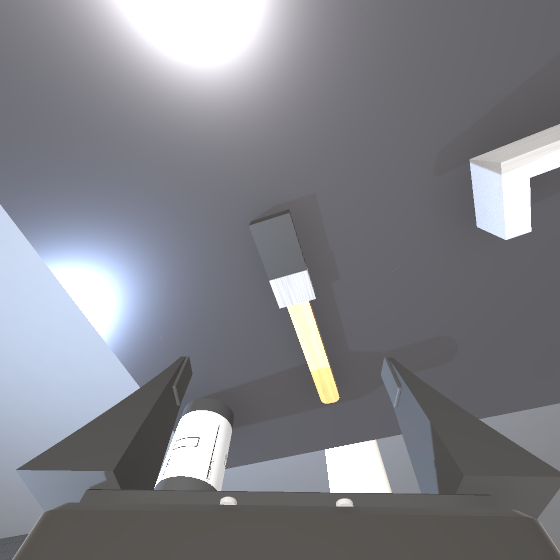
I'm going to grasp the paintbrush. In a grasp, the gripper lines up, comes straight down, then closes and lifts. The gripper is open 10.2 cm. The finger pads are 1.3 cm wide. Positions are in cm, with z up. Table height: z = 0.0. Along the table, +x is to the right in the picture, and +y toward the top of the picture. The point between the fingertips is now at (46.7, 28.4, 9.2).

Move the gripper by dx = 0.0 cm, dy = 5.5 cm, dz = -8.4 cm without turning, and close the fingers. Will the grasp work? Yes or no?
Yes

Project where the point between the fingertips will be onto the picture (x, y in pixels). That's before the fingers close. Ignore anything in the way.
(286, 223)

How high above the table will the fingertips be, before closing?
0.8 cm
